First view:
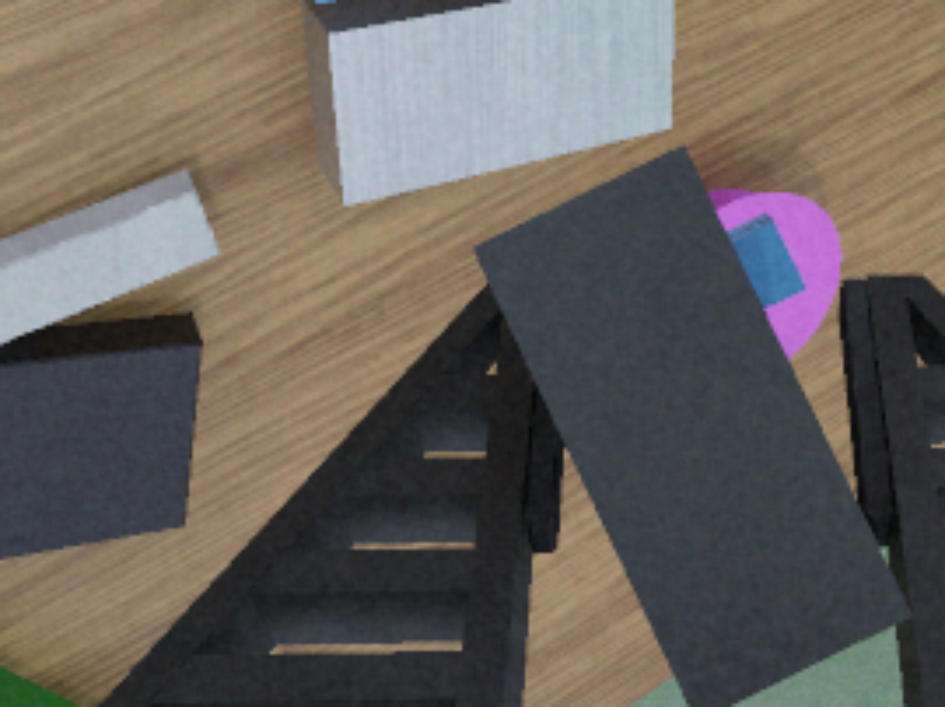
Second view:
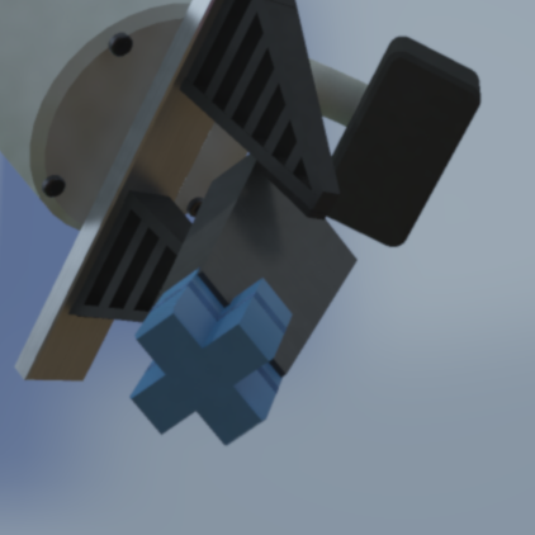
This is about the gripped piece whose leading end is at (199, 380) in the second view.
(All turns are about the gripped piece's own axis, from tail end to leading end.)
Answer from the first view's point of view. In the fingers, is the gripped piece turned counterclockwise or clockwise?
counterclockwise

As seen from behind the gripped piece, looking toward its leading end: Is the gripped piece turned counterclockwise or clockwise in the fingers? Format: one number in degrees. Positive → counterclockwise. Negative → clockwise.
+25

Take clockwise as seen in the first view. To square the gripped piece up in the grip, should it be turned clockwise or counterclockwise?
clockwise
